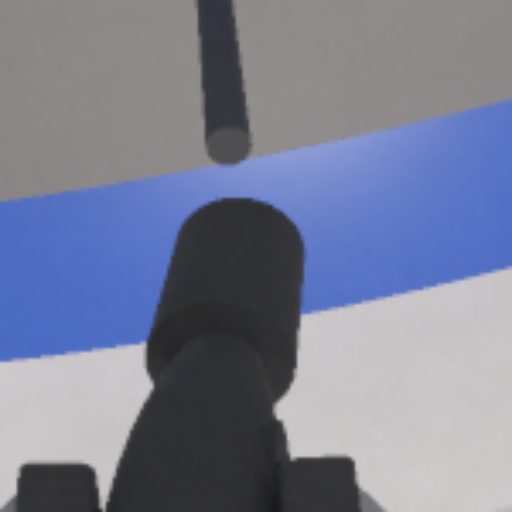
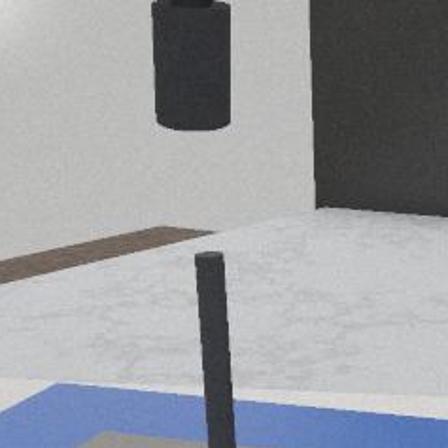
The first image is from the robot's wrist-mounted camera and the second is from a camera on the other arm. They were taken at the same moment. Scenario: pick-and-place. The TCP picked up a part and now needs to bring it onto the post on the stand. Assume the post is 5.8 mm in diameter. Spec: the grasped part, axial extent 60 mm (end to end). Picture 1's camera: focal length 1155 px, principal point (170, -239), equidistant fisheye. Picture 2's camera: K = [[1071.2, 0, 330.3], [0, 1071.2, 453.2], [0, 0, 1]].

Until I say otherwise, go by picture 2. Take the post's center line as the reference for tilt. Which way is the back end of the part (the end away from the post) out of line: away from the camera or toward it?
Toward it
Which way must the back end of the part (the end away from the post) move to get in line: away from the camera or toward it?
Away from the camera
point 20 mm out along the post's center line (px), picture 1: (237, 239)
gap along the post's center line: 24.9 mm
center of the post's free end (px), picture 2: (209, 254)
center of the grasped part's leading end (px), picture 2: (193, 122)
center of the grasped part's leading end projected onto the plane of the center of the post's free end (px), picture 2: (202, 256)
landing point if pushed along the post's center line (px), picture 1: (228, 132)
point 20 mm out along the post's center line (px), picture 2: (201, 148)
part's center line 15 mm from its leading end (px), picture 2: (191, 37)
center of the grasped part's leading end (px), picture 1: (240, 251)
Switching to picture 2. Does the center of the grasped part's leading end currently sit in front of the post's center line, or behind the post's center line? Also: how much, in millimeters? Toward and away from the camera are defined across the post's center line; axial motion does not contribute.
in front, 1.6 mm
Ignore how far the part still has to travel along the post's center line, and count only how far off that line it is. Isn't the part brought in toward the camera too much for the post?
Yes
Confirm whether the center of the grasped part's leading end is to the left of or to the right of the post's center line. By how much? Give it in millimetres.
left, 1.2 mm
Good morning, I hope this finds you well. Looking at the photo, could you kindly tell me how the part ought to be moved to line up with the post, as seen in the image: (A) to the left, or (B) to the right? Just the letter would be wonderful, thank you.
B
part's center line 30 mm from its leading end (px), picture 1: (207, 427)
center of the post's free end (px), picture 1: (228, 146)
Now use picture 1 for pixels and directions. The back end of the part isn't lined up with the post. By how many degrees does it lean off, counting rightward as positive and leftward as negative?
-8°
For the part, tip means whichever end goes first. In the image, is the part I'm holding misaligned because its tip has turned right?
Yes
